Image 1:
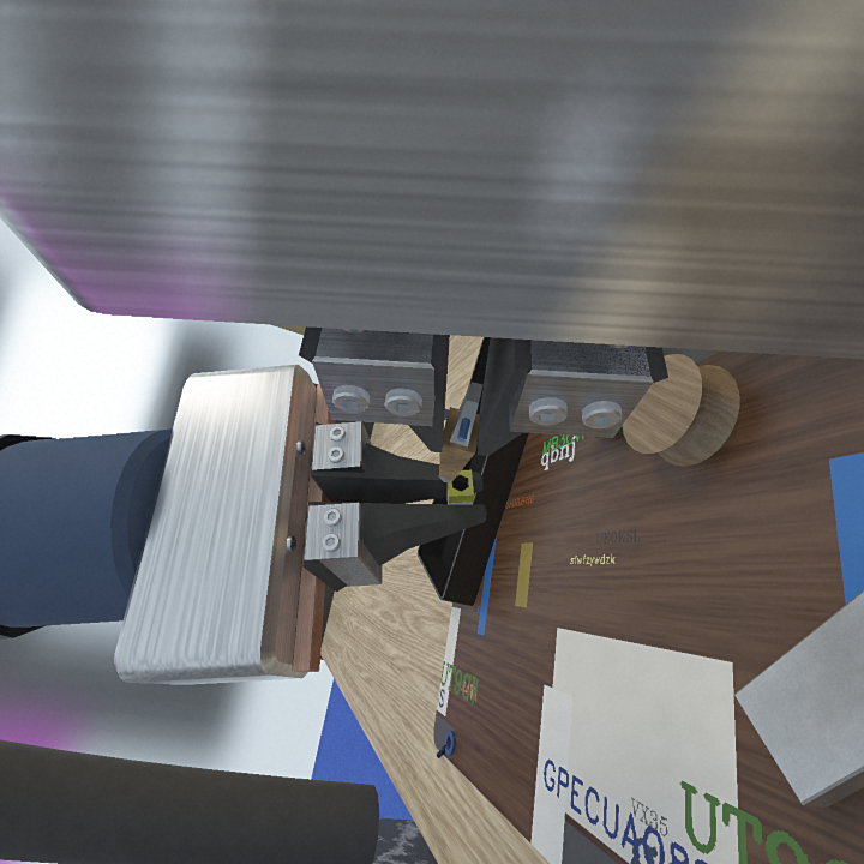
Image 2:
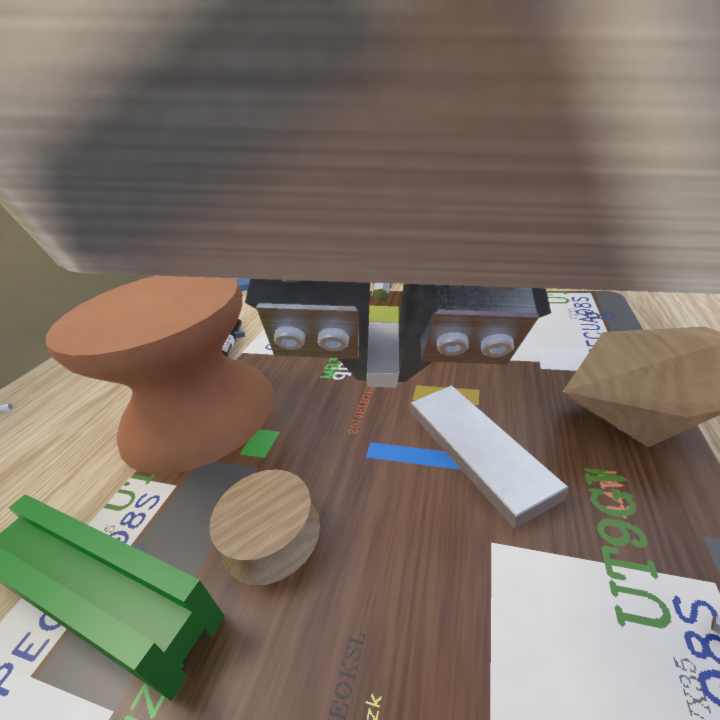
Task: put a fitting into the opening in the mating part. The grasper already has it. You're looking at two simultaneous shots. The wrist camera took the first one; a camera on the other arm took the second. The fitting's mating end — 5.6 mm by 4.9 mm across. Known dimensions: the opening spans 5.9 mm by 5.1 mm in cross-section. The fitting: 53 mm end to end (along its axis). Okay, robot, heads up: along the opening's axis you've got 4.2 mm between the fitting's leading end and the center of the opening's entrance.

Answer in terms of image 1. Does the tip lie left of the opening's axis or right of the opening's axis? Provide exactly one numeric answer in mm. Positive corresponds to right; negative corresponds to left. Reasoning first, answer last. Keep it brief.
Tip at (446, 475), opening at (460, 483)
Gap along the axis ≈ 4.2 mm
Pushed straight in, it lands at (446, 480)
Its miss has a component of 13.7 px left
Scale that way ≈ 3.05 px/mm
Offset = 13.7 / 3.05 = 4.5 mm
So: -4.5

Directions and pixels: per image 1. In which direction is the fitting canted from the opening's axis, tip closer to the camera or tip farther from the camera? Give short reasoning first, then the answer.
If it were straight, the fitting would be seen about 24° from end-on
It's seen about 21° from end-on
Its tail end leans 24 - 21 = 3° closer to the camera, so its tip points farther from the camera
So: Farther

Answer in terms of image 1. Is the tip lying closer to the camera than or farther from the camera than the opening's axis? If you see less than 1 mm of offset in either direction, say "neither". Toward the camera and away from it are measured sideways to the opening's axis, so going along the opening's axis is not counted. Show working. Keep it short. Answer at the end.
Image 1: tip at (446, 475), opening at (460, 483)
Image 2: tip at (380, 294), opening at (383, 314)
Let g be the gap along the axis, d the offset away from image 1's camera, and s the offset to the right in image 1
s ≈ -4.5 mm
In image 1 it looks 2.2 mm out along the axis: 0.4 g + 0.92 d + 0.03 s = 2.2
In image 2 it looks 6.1 mm out along the axis: 0.77 g - 0.03 d - 0.63 s = 6.1
Solving: g = 4.3 mm, d = 0.7 mm
So: neither

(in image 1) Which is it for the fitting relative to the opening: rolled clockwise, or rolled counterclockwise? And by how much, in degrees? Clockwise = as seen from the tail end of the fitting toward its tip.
17 degrees clockwise

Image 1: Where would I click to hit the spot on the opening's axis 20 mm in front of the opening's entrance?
(462, 455)

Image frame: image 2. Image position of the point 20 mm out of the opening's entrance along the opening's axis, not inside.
(383, 269)

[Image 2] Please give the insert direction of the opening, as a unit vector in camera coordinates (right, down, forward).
[-0.05, 0.84, -0.54]

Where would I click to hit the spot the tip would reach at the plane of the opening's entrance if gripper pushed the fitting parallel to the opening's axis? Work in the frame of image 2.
(379, 305)
